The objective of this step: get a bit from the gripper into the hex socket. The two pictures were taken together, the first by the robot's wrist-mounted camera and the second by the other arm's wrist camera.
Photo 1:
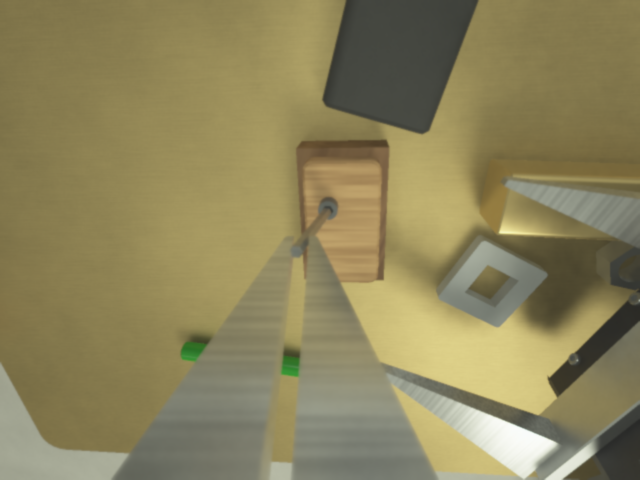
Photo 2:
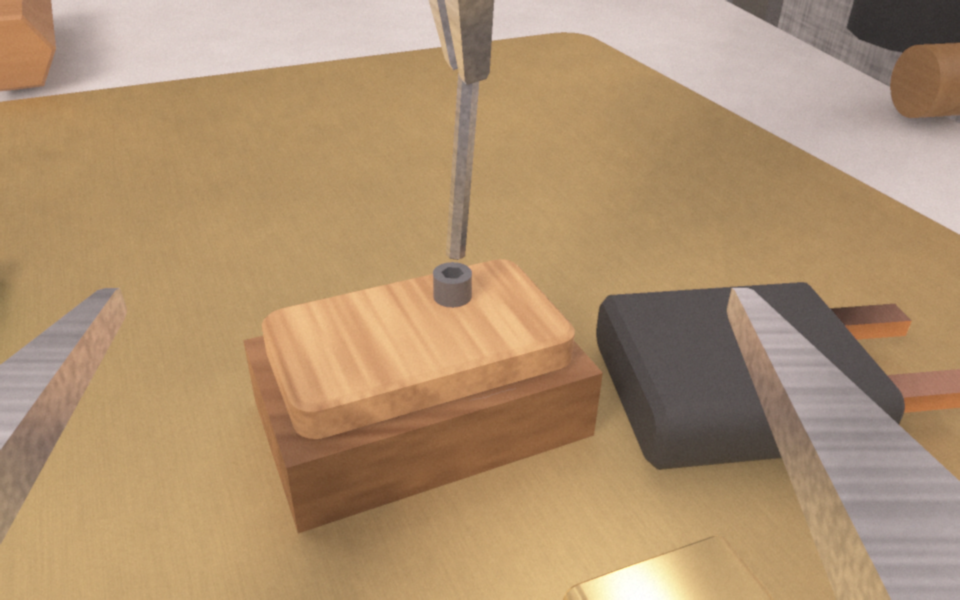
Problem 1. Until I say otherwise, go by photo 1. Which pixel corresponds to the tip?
(326, 212)

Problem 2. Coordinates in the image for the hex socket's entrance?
(327, 210)

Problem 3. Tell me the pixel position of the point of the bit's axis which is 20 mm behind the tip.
(314, 228)

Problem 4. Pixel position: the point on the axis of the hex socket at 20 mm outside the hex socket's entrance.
(322, 233)

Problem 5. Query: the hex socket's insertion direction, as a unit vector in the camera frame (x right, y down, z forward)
[0.08, -0.43, 0.90]

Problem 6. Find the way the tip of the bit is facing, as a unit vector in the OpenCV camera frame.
[0.19, -0.32, 0.93]

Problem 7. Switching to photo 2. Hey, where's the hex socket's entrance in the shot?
(452, 272)

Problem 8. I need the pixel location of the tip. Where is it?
(455, 256)

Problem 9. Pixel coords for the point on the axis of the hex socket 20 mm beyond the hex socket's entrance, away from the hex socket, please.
(452, 171)

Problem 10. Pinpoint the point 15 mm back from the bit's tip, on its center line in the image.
(461, 175)

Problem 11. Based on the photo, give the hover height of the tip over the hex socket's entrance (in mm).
3.2

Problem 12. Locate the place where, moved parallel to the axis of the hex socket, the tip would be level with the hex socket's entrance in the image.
(455, 271)

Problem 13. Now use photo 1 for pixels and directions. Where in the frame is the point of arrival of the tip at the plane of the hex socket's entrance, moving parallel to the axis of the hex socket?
(327, 209)

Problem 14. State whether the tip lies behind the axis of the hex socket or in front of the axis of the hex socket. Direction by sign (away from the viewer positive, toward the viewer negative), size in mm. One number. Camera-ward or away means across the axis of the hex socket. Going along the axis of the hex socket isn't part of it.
-0.6

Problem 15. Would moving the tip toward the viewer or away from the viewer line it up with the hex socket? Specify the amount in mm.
0.6 mm away

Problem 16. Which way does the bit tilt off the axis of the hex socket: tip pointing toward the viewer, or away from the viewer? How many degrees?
5° away

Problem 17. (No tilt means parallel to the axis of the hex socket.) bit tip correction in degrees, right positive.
-7

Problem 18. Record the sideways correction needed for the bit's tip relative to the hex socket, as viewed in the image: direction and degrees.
Left, 7°

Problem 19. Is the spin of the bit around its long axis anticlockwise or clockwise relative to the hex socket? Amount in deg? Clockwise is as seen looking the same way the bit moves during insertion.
2° clockwise
